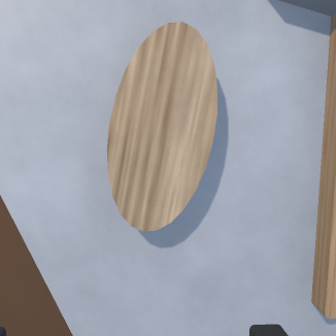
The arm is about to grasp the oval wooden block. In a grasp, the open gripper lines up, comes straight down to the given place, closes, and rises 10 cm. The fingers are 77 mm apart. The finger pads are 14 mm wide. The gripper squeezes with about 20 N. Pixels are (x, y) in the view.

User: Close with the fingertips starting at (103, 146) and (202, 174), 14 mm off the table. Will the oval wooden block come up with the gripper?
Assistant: Yes
